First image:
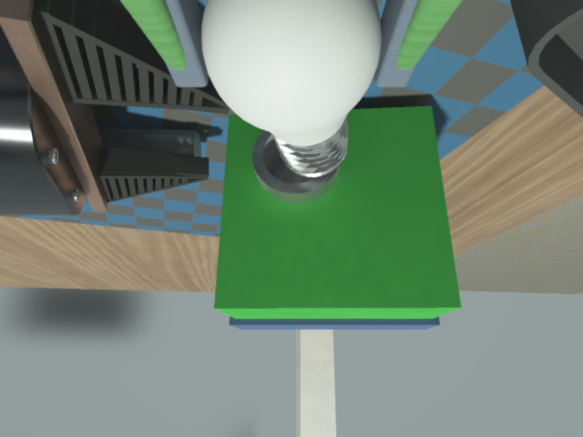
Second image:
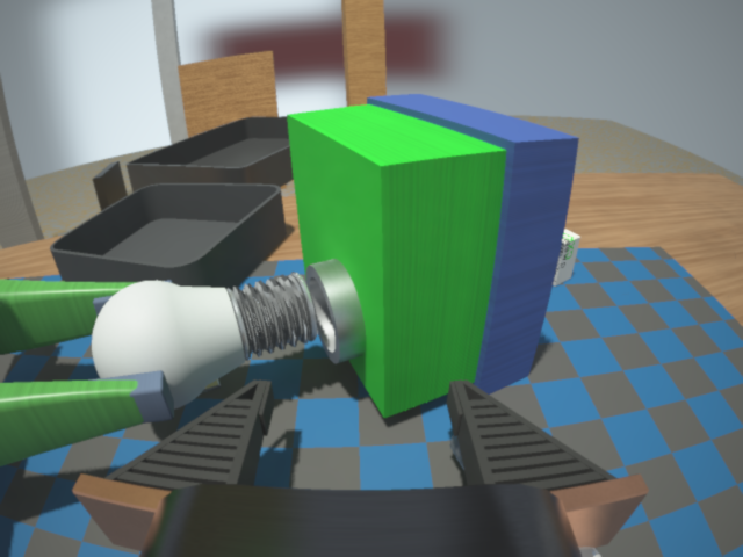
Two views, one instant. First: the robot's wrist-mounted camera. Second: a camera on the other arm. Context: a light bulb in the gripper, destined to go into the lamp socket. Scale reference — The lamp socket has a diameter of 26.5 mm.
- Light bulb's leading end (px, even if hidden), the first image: (313, 147)
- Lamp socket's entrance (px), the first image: (296, 152)
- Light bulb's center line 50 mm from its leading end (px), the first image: (293, 55)
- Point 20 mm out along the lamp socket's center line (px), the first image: (292, 122)
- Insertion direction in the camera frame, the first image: [0.08, 0.35, 0.93]
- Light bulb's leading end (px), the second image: (304, 306)
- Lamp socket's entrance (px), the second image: (321, 314)
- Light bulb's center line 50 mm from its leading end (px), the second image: (165, 343)
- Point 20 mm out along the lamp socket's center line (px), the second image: (264, 330)
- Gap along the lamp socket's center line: 4 mm
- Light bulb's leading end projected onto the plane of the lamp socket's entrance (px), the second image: (315, 303)
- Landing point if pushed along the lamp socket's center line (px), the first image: (314, 152)
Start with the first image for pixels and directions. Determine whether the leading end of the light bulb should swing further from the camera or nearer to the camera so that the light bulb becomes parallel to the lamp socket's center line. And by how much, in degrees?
Nearer, 3.0°
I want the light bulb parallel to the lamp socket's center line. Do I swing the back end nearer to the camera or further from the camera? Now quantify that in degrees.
Further, 3.0°
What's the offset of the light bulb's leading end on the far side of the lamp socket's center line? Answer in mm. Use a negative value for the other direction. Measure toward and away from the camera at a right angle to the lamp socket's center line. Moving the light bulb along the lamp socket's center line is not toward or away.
-1
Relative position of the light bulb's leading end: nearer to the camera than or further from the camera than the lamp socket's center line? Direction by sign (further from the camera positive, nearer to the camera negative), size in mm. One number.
-1
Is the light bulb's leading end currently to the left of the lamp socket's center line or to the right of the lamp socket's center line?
Right
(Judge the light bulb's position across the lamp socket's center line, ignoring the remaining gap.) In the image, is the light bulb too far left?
No
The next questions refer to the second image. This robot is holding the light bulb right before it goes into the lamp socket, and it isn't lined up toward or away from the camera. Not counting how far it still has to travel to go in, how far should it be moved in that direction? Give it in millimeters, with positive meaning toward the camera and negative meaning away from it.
+6 mm
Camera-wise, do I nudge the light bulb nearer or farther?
nearer
